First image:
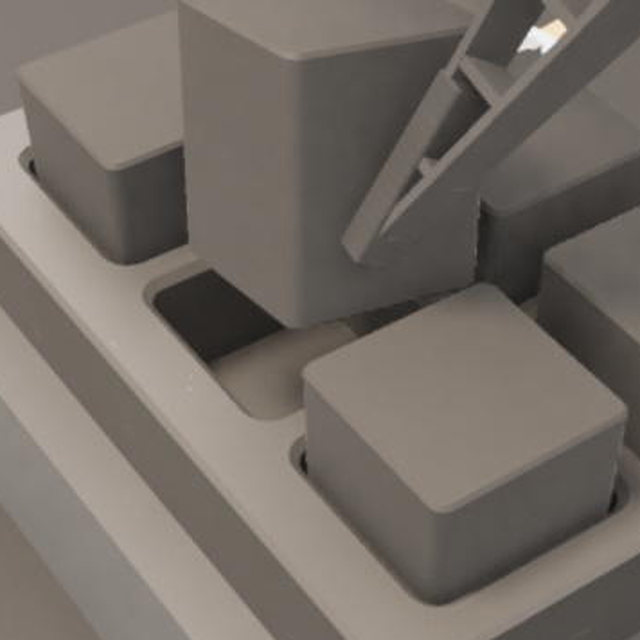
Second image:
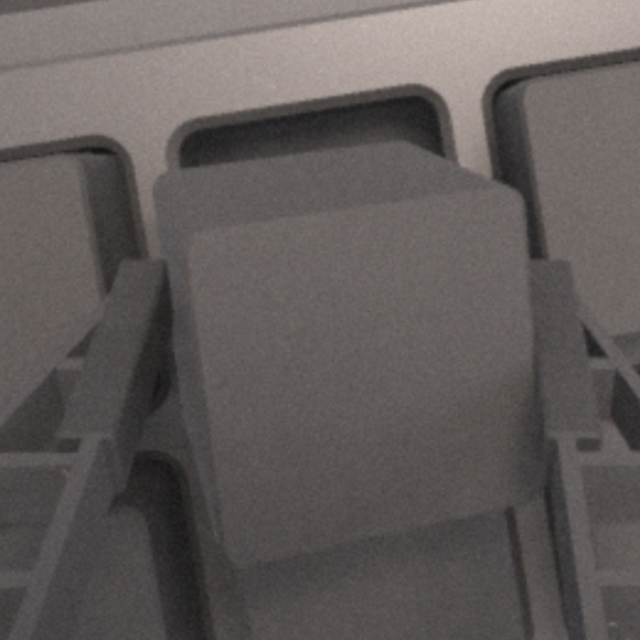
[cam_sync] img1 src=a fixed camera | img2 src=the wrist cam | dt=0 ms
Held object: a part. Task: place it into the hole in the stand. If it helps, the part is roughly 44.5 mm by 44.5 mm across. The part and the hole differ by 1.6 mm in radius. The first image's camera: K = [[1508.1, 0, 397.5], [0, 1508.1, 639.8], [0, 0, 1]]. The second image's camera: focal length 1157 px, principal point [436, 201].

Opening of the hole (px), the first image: [296, 309]
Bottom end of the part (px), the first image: [329, 267]
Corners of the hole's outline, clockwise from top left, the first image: [143, 289], [326, 210], [452, 329], [262, 421]
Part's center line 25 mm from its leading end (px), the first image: [331, 148]
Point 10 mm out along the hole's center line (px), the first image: [294, 272]
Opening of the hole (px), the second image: [326, 242]
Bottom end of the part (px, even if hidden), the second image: [300, 283]
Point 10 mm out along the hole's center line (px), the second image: [325, 246]
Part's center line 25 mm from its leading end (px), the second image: [331, 322]
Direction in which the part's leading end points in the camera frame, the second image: [-0.30, -0.17, 0.94]
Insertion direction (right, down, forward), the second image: [-0.07, -0.03, 1.00]
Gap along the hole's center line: 12.2 mm
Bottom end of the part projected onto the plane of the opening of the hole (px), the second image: [304, 276]
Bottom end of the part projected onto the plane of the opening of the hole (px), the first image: [330, 312]

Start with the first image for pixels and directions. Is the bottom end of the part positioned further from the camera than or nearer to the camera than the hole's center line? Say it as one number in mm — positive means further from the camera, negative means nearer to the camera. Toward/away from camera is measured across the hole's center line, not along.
-1.3

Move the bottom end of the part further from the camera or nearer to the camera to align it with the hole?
Further

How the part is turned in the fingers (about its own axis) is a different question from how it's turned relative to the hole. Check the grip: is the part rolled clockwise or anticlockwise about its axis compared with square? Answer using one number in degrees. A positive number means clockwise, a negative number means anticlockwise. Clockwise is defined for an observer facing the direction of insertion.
-5.4

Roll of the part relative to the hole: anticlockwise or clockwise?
Clockwise

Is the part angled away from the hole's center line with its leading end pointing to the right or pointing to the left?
Left

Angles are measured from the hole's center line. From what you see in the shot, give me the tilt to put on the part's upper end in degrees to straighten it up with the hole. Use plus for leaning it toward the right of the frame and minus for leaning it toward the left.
-2.0°

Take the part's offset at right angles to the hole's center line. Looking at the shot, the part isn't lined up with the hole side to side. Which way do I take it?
Left

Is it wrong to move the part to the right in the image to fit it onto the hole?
Yes

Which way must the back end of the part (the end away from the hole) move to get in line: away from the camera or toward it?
Toward it

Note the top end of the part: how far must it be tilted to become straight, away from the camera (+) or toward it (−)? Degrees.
-15.5°
